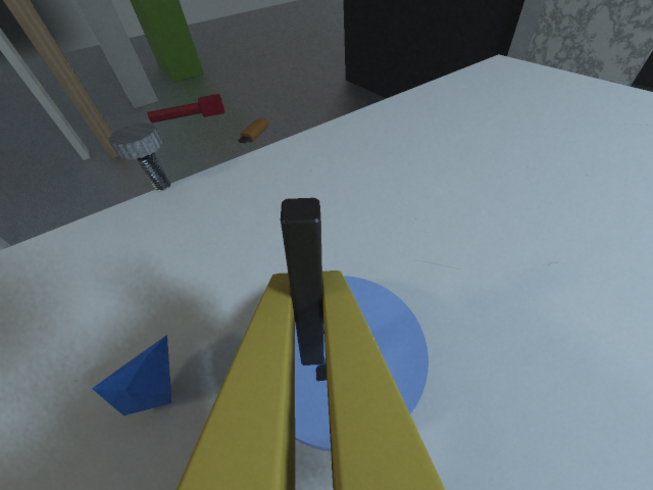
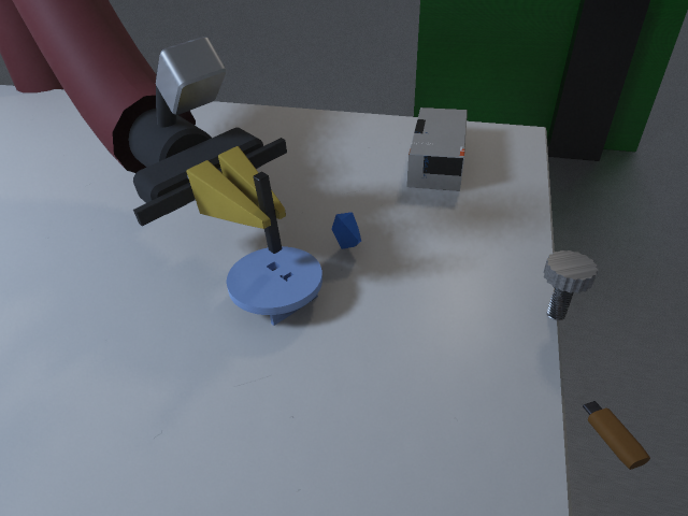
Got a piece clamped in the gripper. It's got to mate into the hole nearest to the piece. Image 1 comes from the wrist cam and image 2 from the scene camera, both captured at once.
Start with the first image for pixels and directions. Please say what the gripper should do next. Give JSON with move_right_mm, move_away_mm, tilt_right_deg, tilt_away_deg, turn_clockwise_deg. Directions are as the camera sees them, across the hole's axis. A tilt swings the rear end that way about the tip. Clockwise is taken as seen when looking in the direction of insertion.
{"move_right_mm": 3.1, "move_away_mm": -0.9, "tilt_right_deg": -5, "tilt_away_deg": -2, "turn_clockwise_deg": -1}
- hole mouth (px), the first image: [325, 369]
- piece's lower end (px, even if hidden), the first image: [312, 354]
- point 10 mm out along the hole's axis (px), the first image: [322, 357]
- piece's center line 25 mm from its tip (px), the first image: [308, 311]
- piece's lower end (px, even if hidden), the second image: [275, 249]
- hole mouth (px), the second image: [273, 266]
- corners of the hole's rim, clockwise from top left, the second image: [265, 266], [274, 261], [281, 266], [272, 271]
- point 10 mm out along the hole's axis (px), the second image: [271, 254]
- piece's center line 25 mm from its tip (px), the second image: [269, 220]
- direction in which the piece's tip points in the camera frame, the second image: [0.06, 0.73, 0.68]
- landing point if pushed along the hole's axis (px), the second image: [277, 264]
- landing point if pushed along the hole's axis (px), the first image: [316, 369]
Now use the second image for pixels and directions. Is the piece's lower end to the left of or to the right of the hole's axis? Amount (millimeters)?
3 mm right
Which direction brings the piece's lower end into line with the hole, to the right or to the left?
left
